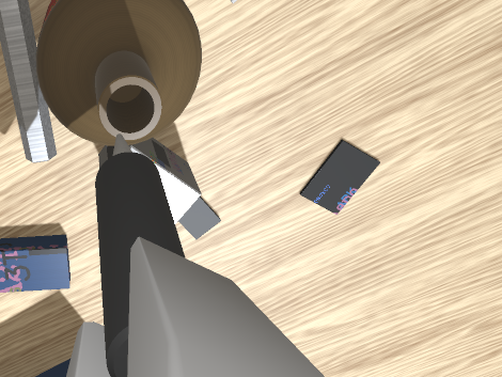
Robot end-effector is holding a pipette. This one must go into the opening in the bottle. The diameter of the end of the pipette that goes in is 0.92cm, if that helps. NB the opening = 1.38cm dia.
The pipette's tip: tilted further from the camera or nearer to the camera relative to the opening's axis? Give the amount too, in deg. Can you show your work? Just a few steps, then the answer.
Tip at (119, 136)
50 mm back along its center line: (133, 214)
If it were straight, that would be at (133, 214)
The difference has a component of 0.0 px further from the camera
At about 4.27 px/mm, that's 0.0 / 4.27 = 0.0 mm
Its rear end leans asin(0.0 / 50) = 0° that way
Final answer: 0°
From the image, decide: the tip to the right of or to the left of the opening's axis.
Left
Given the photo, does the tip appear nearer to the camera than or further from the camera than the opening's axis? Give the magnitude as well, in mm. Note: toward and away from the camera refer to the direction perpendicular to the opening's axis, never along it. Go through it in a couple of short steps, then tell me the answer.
Tip at (119, 136), opening at (130, 109)
Gap along the axis ≈ 6.4 mm
Pushed straight in, it lands at (118, 129)
Its miss has a component of 16.5 px further from the camera
Scale that way ≈ 3.43 px/mm
Offset = 16.5 / 3.43 = 4.8 mm
Final answer: Further, 4.8 mm
